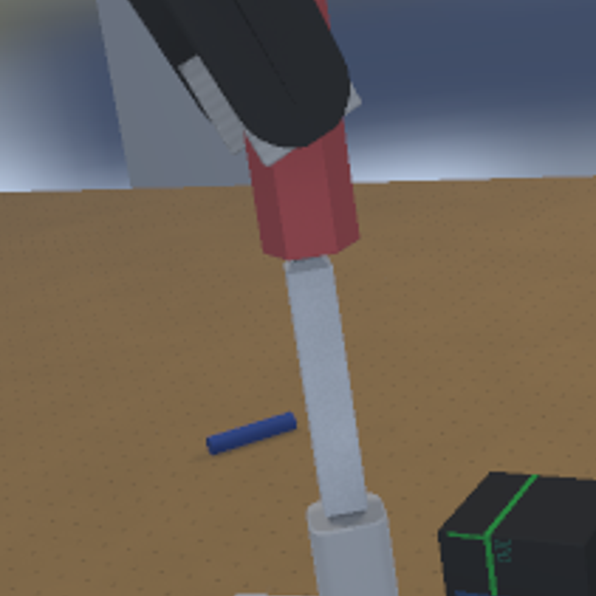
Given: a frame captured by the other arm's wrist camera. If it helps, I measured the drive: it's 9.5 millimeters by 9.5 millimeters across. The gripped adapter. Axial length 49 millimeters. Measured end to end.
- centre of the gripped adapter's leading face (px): [311, 247]
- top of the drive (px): [306, 256]
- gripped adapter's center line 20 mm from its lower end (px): [297, 149]
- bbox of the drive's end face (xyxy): [286, 249, 327, 264]
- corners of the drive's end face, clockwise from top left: [286, 255], [323, 249], [327, 258], [289, 264]
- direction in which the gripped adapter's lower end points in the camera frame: [0.13, 0.96, 0.25]
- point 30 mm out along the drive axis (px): [284, 113]
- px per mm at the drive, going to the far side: 1.2
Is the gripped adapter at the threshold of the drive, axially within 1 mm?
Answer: no
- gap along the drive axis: 3 mm
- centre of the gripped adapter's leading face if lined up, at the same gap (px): [304, 240]
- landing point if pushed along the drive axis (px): [314, 263]
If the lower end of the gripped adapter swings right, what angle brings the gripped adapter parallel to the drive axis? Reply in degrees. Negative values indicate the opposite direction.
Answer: 0
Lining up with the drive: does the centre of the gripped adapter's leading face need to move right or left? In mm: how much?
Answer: left, 1 mm
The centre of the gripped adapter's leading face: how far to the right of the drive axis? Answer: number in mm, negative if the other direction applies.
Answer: +1
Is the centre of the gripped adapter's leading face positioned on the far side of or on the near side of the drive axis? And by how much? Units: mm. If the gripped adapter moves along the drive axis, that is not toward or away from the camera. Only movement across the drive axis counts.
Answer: Hard to tell from this view: somewhere between 15 mm to the near side and 4 mm to the near side. A closer look or another angle would help.
